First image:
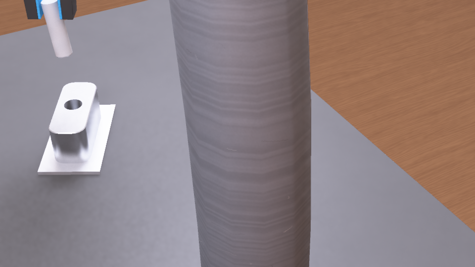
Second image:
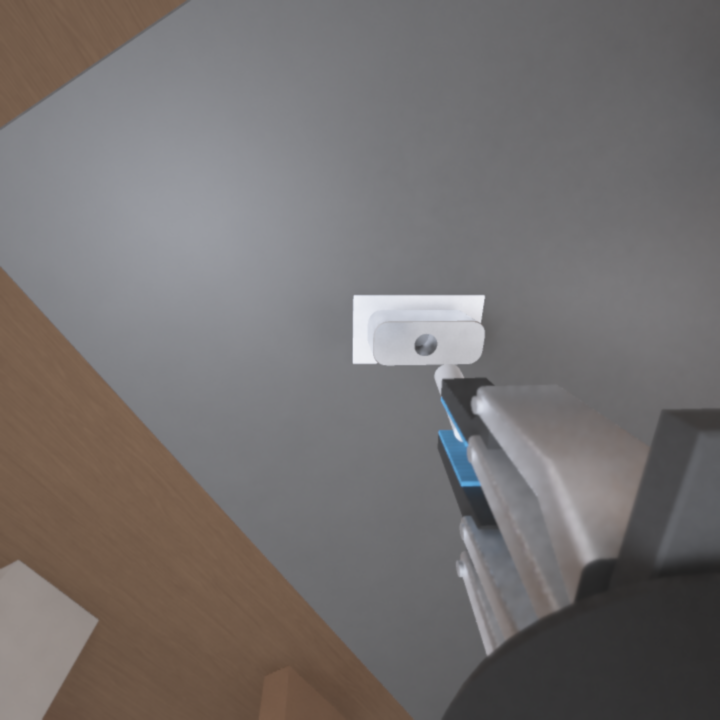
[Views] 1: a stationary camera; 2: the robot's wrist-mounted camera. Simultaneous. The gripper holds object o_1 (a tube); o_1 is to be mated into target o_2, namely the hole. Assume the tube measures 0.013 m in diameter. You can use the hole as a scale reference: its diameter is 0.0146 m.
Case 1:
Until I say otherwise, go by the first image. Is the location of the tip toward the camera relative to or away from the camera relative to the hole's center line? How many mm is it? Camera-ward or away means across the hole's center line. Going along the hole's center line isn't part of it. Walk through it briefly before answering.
The first image: tip at (64, 54), hole at (73, 104)
The second image: tip at (447, 374), hole at (425, 345)
Let g be the gap along the axis, d the offset away from the first image's camera, and s the offset to the right in the first image
s ≈ 0.3 mm
In the first image it looks 39.0 mm out along the axis: 0.82 g + 0.57 d = 39.0
In the second image it looks -1.2 mm across the axis (right is positive): -0.9 d + 0.43 s = -1.2
Solving: g = 46.5 mm, d = 1.5 mm
Answer: Away, 1.5 mm
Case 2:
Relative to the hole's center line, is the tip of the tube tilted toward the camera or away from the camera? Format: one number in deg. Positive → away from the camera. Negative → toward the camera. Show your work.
Tip at (64, 54)
30 mm back along its center line: (54, 18)
If it were straight, that would be at (58, 19)
The difference has a component of 2.3 px away from the camera
At about 0.63 px/mm, that's 2.3 / 0.63 = 3.7 mm
Its rear end leans asin(3.7 / 30) = 7° that way, so its tip points toward the camera
Answer: -7
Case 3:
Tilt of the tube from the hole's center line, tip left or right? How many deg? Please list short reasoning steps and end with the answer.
Tip at (64, 54)
30 mm back along its center line: (54, 18)
If it were straight, that would be at (58, 19)
The difference has a component of 3.5 px left
At about 1.38 px/mm, that's 3.5 / 1.38 = 2.5 mm
Its rear end leans asin(2.5 / 30) = 5° that way, so its tip points right
Answer: Right, 5°
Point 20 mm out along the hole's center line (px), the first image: (69, 84)
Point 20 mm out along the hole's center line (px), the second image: (435, 356)
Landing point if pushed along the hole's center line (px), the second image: (423, 345)
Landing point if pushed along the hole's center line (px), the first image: (73, 103)
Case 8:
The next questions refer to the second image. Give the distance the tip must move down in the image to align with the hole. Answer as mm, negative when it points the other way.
-0.1
